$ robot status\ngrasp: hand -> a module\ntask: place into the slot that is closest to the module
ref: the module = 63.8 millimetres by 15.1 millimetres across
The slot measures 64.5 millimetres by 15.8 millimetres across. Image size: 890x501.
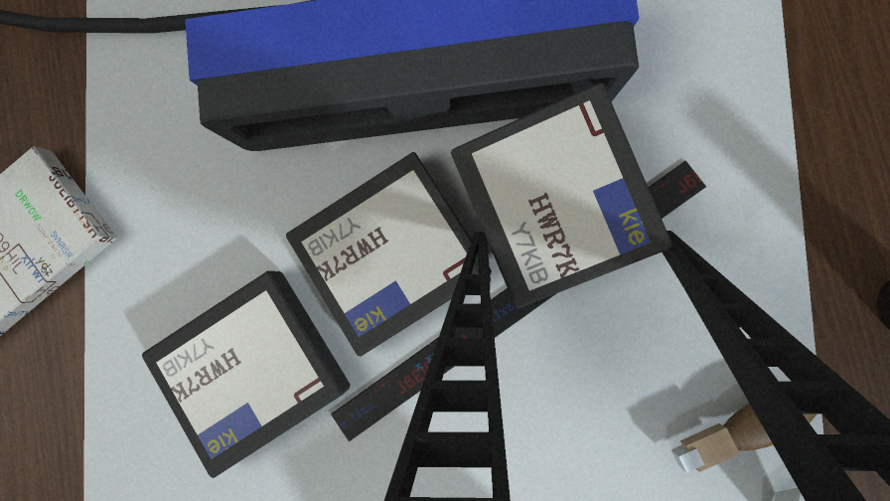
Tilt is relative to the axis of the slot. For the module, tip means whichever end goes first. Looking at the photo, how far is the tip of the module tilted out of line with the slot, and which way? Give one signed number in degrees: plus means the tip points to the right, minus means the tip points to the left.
-16°
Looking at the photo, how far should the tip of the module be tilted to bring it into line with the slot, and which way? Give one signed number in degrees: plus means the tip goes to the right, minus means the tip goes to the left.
16°
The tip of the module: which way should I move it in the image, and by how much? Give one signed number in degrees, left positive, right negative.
-16°
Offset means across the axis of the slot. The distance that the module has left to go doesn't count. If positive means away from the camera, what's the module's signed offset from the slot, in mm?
-3.4 mm
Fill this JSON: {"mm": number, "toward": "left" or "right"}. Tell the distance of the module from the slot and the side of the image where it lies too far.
{"mm": 3.0, "toward": "left"}
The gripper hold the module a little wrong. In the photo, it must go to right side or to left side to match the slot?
Right side
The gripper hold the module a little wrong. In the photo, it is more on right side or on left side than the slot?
Left side
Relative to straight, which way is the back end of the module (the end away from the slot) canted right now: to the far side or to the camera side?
Far side
